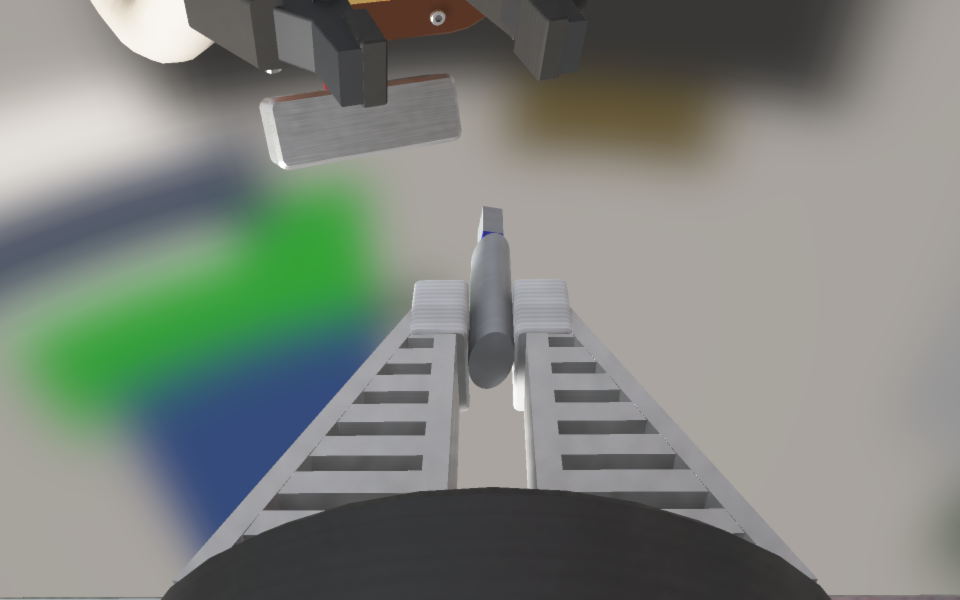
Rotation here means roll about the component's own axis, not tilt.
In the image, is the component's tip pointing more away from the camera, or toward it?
Away

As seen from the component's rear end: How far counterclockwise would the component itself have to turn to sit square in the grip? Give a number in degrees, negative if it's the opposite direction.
11
